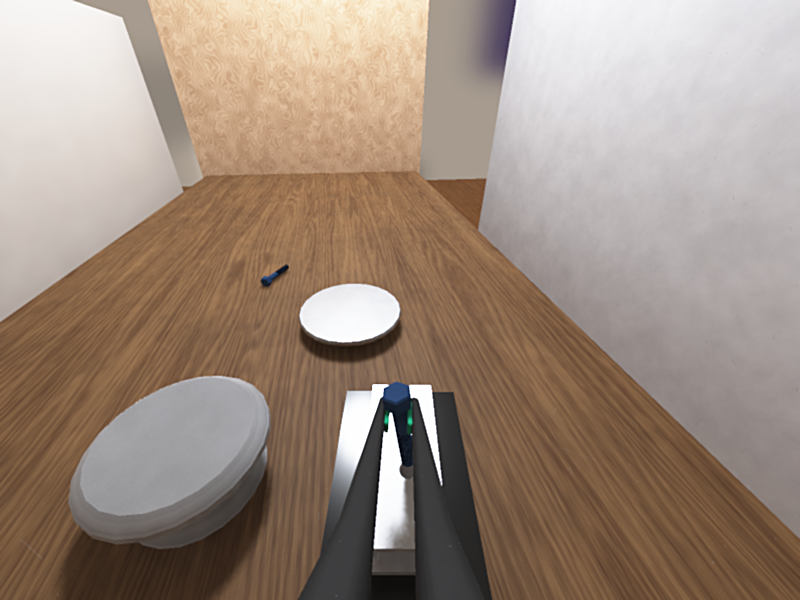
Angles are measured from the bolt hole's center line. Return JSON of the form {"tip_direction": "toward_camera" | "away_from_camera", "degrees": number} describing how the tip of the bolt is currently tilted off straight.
{"tip_direction": "toward_camera", "degrees": 3}
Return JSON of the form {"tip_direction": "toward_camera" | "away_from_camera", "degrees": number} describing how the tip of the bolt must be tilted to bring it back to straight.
{"tip_direction": "away_from_camera", "degrees": 3}
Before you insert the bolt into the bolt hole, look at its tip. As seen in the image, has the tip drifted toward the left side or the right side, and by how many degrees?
The right side, 9 degrees
